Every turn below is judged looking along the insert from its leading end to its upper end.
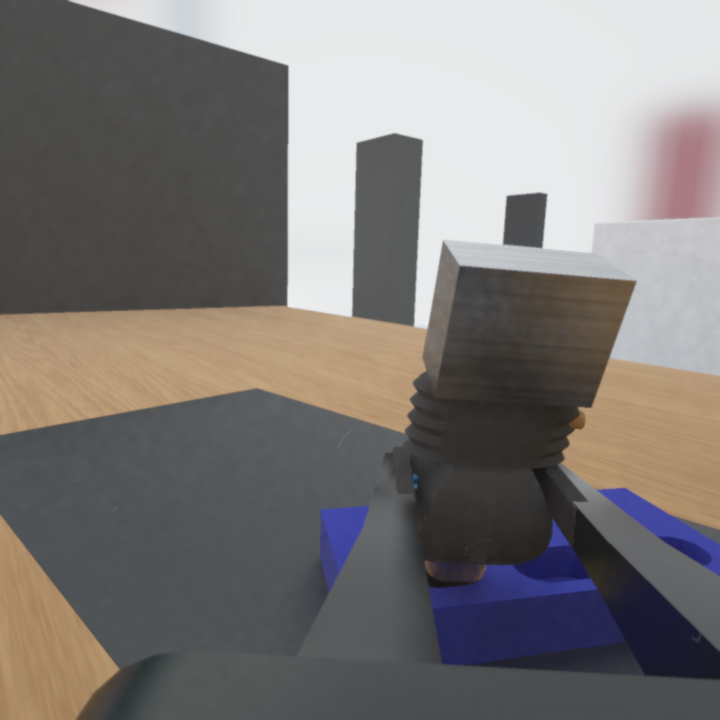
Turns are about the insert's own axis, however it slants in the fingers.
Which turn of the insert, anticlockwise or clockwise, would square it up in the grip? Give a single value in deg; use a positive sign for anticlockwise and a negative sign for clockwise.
4.9
